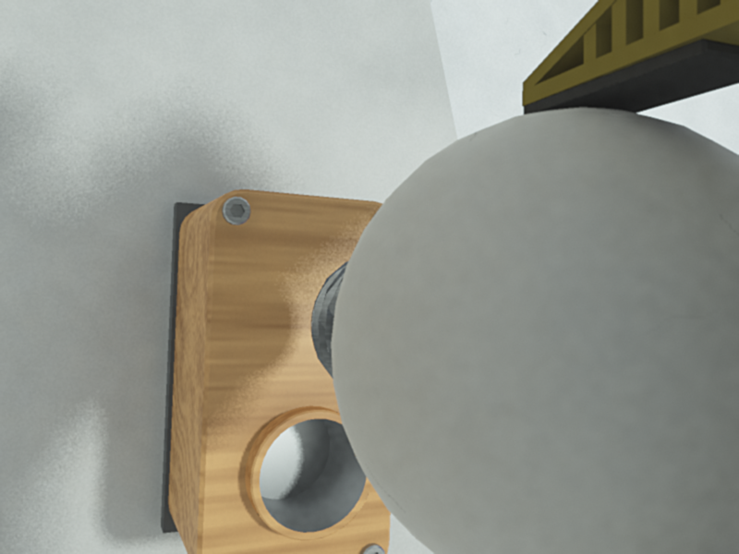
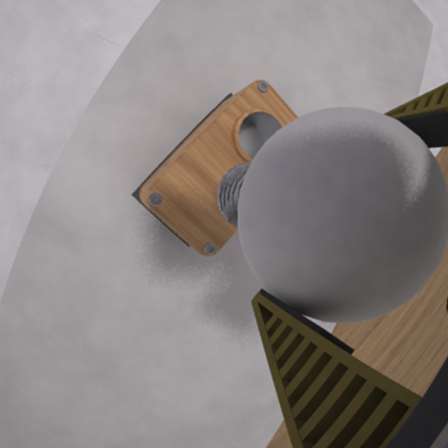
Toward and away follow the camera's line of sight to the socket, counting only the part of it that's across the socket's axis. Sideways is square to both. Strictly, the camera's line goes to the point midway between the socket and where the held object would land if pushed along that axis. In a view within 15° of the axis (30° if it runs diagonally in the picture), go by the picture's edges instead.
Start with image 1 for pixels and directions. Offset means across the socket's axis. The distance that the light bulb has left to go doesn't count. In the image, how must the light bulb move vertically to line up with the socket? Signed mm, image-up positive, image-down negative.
-33 mm
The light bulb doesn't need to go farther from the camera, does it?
Yes, it does.
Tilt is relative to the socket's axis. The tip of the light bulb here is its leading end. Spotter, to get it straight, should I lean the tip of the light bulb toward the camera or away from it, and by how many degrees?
Toward the camera, 3°
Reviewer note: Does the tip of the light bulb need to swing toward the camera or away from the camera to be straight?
The tip needs to swing 3° toward the camera.
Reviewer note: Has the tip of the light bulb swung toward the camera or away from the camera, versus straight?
The tip has swung 3° away from the camera.
